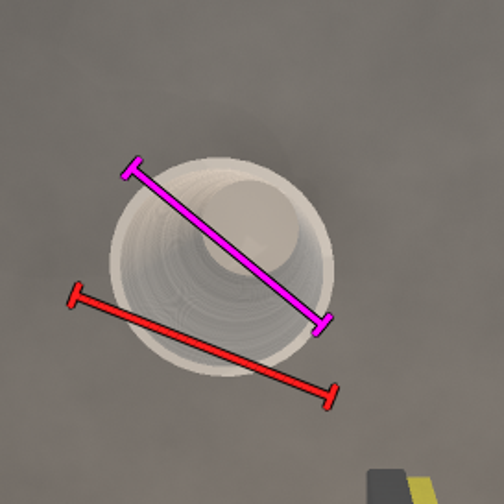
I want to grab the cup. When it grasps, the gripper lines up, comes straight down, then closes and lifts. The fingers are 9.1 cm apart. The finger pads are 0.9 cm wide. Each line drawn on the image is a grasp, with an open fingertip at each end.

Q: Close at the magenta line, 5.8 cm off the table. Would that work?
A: Yes.
